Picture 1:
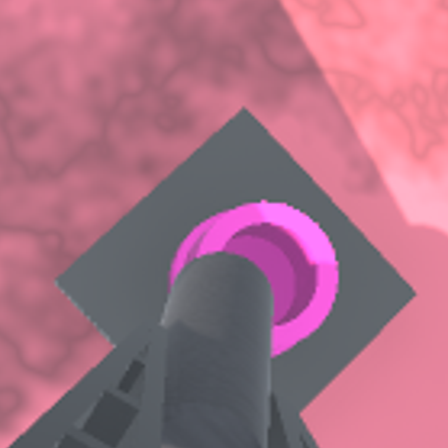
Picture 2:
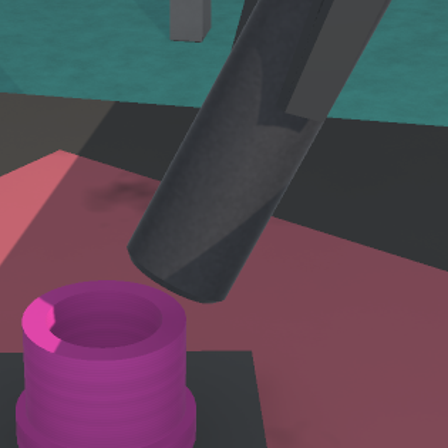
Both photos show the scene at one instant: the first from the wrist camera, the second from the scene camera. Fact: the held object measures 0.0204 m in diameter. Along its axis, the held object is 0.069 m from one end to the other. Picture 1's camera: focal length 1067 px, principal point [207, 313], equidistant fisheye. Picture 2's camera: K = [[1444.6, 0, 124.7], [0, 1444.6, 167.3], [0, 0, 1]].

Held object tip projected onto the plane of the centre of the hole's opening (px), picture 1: [212, 303]
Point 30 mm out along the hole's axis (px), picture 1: [305, 255]
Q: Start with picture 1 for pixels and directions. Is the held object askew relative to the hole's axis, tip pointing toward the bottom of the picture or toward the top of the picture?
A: Up
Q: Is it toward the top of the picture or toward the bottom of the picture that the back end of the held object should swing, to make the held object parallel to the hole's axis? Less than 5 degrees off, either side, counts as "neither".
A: Up
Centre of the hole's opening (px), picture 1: [267, 274]
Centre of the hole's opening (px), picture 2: [104, 318]
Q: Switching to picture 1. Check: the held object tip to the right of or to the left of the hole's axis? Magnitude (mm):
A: Left, 11.7 mm
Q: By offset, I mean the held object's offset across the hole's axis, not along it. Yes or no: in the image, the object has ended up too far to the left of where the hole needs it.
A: Yes
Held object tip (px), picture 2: [172, 278]
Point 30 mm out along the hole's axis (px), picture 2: [101, 171]
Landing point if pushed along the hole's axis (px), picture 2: [172, 327]
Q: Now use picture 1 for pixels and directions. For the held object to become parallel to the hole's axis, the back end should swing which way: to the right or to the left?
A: Right
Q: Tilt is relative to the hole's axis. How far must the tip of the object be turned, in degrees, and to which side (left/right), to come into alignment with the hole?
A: 13 degrees, left
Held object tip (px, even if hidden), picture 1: [222, 298]
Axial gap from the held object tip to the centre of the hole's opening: 10.3 mm
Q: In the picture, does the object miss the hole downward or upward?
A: It misses downward in the picture.
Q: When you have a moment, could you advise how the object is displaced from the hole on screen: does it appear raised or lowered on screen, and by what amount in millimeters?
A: Lowered, 6.2 mm
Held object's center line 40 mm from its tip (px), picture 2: [277, 85]
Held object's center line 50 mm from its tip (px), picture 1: [202, 411]
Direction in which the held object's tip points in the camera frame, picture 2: [-0.46, 0.87, 0.20]
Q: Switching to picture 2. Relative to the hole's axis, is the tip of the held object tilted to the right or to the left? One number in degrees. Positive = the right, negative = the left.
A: -28
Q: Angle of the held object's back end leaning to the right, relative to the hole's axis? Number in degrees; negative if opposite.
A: 28
